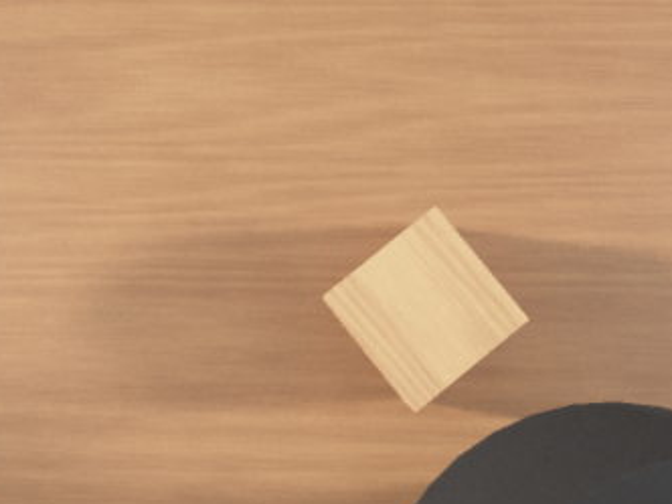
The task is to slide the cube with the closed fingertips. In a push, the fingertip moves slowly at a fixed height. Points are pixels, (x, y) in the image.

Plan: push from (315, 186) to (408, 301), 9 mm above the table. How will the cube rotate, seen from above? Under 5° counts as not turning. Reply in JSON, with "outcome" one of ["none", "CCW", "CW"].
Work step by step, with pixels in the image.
In the image, it goes mostly down.
The center of mass is at (417, 309).
The push's line passes through the center of mass.
Pushing down, through the center of mass, slides it with almost no turn.
Answer: {"outcome": "none"}
